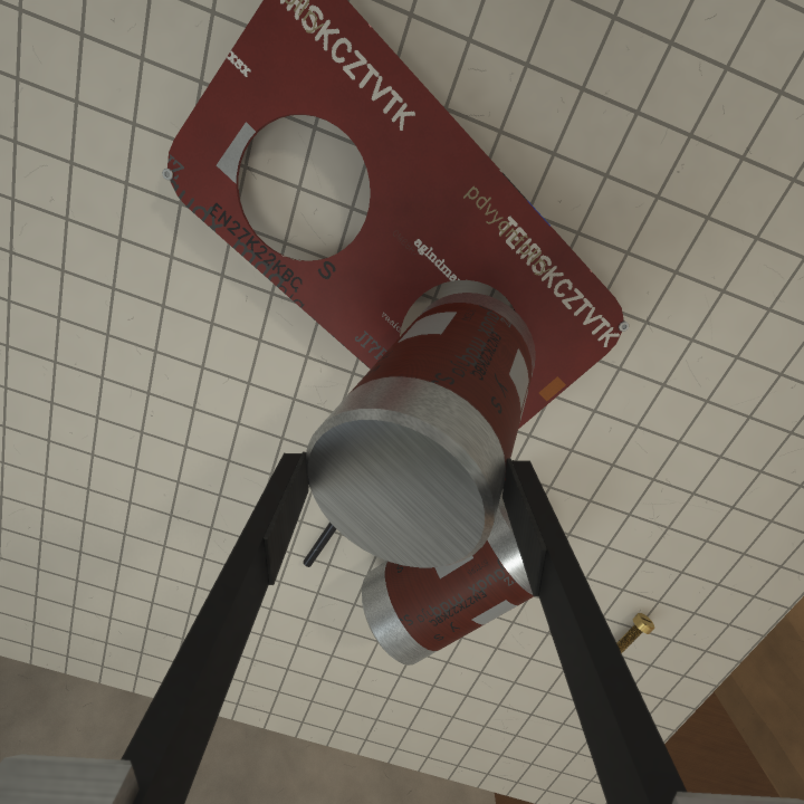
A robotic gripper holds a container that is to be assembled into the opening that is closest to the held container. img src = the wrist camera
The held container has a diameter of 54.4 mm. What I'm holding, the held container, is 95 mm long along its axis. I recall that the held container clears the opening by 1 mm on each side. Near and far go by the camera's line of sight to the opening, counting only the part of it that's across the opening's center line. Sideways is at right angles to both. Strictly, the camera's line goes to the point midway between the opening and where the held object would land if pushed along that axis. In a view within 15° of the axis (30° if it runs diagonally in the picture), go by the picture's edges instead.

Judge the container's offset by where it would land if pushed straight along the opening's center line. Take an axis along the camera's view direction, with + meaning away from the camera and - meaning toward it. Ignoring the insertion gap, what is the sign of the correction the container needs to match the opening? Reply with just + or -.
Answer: -

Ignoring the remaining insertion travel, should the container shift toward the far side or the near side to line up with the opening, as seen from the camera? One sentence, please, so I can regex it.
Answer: It should shift toward the near side.

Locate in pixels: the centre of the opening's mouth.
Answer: [460, 342]

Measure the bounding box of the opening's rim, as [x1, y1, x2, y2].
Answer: [399, 280, 521, 397]

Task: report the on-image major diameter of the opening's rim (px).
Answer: 123

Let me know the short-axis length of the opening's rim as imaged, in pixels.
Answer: 116

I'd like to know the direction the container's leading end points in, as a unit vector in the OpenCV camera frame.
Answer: [0.36, -0.49, 0.79]

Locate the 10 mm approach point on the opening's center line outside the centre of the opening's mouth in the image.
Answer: [462, 347]

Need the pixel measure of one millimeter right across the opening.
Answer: 2.2

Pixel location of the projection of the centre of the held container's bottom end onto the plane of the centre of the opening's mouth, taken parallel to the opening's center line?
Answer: [466, 342]

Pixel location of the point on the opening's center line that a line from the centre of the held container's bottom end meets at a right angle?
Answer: [463, 351]

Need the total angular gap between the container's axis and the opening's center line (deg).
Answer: 21
